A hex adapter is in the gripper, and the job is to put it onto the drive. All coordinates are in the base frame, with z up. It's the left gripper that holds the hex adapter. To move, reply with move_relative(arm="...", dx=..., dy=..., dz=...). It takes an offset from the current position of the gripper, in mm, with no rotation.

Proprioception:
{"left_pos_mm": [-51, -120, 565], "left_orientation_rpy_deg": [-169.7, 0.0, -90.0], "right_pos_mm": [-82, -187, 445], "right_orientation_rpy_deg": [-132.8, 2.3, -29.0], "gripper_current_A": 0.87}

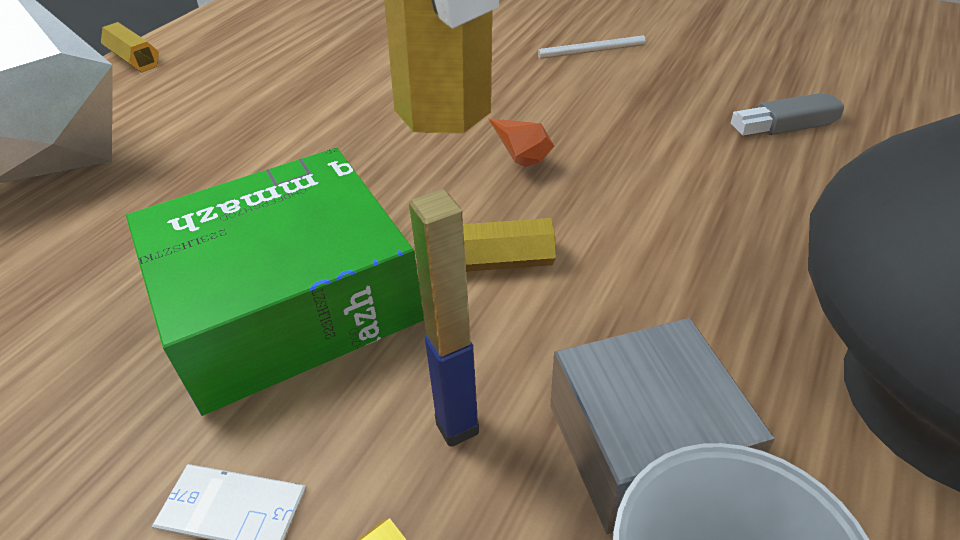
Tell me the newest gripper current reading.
0.87 A
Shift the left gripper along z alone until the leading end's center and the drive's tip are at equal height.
move_relative(arm="left", dx=0, dy=0, dz=-24)
